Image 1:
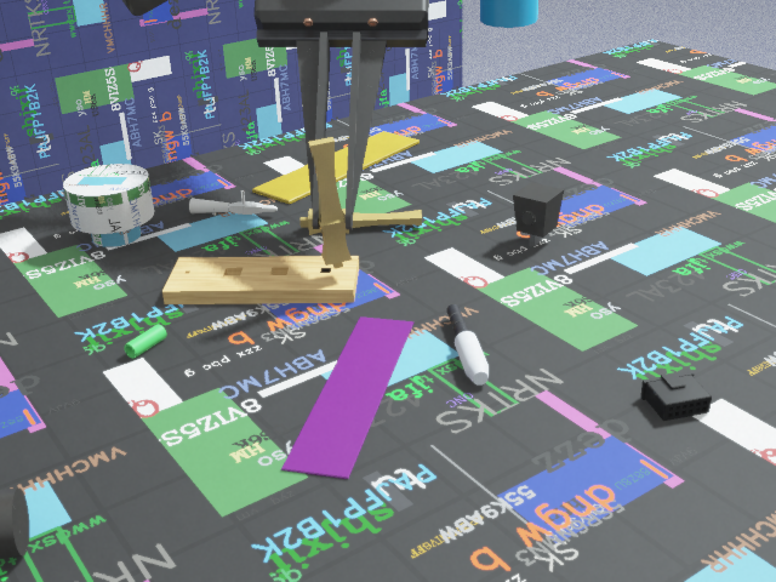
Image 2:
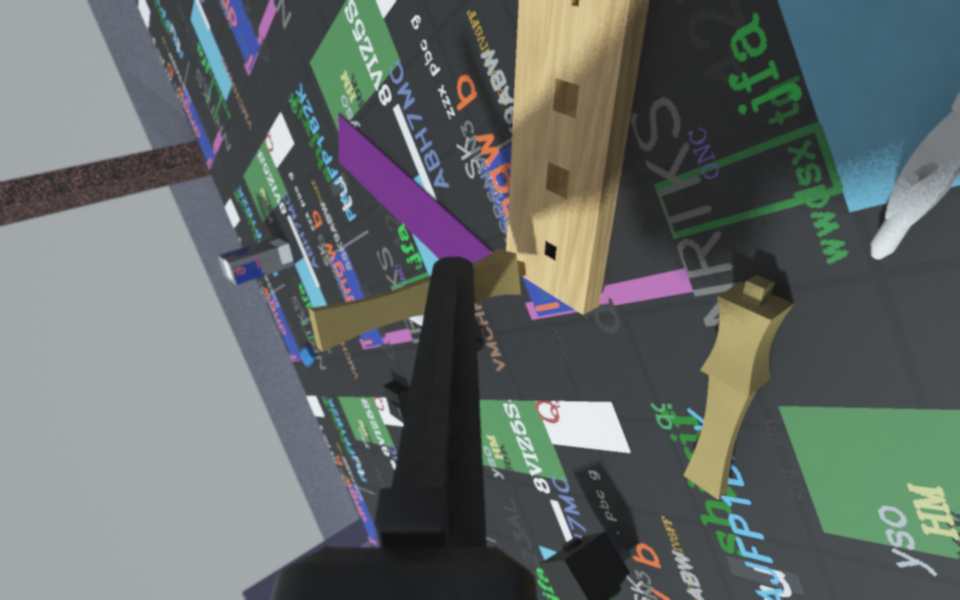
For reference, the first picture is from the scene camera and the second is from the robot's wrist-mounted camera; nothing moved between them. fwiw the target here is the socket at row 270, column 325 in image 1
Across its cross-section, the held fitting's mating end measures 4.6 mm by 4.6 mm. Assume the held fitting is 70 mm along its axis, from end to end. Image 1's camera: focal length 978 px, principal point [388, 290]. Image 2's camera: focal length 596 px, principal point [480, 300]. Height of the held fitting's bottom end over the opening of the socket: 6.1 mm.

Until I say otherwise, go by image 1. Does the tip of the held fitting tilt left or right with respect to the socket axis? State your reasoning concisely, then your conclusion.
Tip at [337, 265]
50 mm back along its center line: [326, 179]
If it were straight, that would be at [331, 174]
The difference has a component of 5.6 px left
At about 2.08 px/mm, that's 5.6 / 2.08 = 2.7 mm
Its tail end leans asin(2.7 / 50) = 3° that way, so its tip points right
=> right

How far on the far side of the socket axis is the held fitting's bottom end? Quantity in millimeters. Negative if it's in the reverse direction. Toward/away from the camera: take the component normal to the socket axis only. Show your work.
Image 1: tip at [337, 265], socket at [325, 270]
Image 2: tip at [521, 267], socket at [550, 250]
Let g be the gap along the axis, d the offset away from image 1's camera, and s the offset to the right in image 1
s ≈ 6.3 mm
In image 1 it looks 2.0 mm out along the axis: 0.89 g + 0.46 d = 2.0
In image 2 it looks 10.8 mm out along the axis: 0.77 g - 0.53 d + 0.36 s = 10.8
Solving: g = 6.0 mm, d = -7.3 mm
=> -7.3

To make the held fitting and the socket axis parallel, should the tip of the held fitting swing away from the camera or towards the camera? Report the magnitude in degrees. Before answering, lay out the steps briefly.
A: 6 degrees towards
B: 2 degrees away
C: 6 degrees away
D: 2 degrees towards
If it were straight, the held fitting would be seen about 63° from end-on
It's seen about 57° from end-on
Its tail end leans 63 - 57 = 6° towards the camera, so its tip points away from the camera
=> A

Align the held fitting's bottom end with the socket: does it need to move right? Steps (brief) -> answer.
Tip at [337, 265], socket at [325, 270]
Gap along the axis ≈ 6.1 mm
Pushed straight in, it lands at [338, 276]
Its miss has a component of 12.3 px right
Scale that way ≈ 1.94 px/mm
Offset = 12.3 / 1.94 = 6.3 mm
=> no

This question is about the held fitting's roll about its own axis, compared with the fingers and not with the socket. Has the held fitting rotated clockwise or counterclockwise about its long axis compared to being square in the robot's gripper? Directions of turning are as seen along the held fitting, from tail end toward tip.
counterclockwise

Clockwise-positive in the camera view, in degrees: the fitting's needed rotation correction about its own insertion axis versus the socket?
18°

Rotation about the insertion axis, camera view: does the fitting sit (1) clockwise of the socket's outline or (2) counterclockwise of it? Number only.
2
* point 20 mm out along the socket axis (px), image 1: [323, 235]
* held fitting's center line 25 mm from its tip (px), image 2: [456, 287]
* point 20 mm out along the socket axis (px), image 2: [503, 271]
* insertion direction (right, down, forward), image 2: [0.77, -0.36, 0.53]
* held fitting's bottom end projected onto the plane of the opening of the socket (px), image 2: [535, 261]
